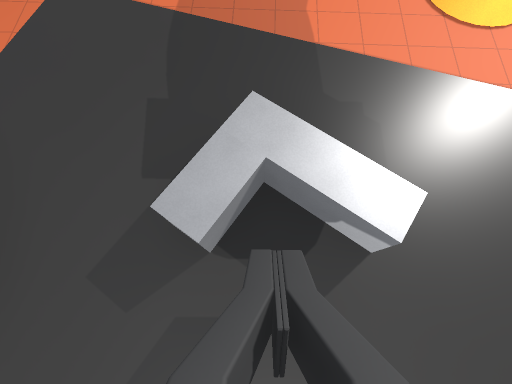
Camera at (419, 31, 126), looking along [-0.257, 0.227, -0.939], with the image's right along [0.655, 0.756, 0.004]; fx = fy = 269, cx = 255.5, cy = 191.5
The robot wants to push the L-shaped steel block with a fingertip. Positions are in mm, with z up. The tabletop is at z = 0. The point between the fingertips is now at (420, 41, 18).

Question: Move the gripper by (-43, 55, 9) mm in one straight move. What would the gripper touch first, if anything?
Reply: The L-shaped steel block

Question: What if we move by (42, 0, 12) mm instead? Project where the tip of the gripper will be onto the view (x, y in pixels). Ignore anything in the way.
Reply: (371, 378)
